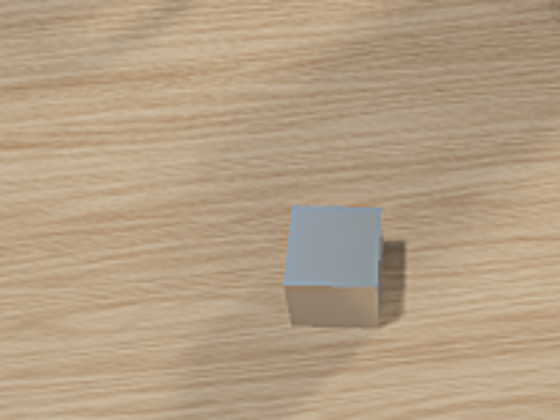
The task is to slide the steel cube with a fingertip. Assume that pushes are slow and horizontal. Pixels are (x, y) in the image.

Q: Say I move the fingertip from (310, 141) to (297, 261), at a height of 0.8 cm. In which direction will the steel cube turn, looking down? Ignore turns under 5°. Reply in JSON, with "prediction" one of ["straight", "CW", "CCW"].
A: {"prediction": "CCW"}

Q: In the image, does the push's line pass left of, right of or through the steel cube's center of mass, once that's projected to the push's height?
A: Left of it

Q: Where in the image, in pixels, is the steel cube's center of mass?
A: (336, 267)

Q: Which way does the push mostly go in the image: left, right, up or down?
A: down
